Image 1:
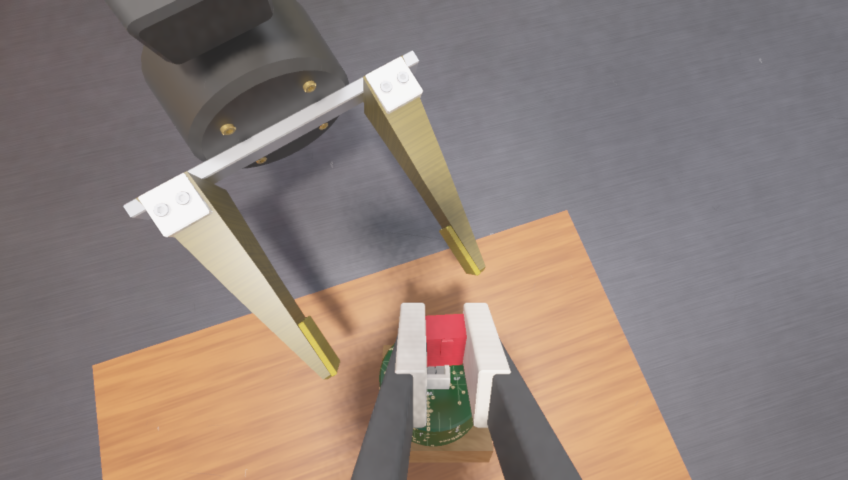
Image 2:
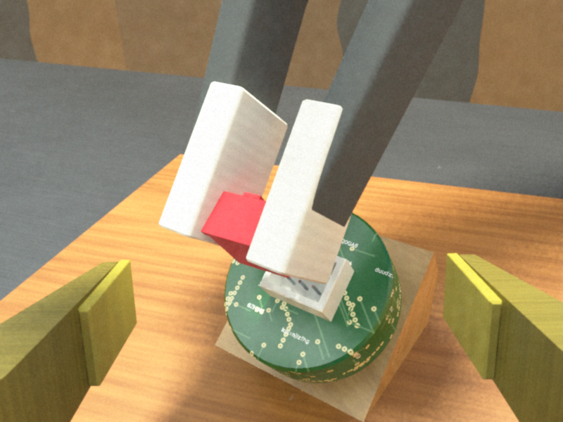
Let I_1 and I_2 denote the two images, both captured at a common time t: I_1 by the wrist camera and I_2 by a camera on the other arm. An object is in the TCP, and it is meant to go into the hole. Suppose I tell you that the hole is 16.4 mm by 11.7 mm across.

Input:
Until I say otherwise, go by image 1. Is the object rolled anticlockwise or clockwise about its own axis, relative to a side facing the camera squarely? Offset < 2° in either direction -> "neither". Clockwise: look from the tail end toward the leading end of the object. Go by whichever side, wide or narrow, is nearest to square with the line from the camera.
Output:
anticlockwise

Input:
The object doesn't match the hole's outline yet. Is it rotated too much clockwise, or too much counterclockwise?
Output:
It's rotated too much counterclockwise.

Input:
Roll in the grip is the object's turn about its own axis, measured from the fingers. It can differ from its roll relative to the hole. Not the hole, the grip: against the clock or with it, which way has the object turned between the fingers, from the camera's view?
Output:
against

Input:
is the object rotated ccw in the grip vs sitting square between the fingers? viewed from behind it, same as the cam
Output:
yes
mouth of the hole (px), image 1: (426, 362)
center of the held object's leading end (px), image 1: (442, 354)
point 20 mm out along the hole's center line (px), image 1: (427, 336)
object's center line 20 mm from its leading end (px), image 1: (445, 327)
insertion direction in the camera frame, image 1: [0.00, 0.78, 0.62]
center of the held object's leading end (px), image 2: (271, 252)
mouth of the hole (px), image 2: (301, 272)
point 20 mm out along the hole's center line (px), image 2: (275, 242)
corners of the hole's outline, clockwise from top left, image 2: (285, 244), (337, 262), (318, 302), (266, 281)
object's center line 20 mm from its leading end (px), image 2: (240, 219)
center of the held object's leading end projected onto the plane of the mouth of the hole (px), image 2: (281, 262)
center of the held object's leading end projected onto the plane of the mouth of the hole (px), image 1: (442, 363)
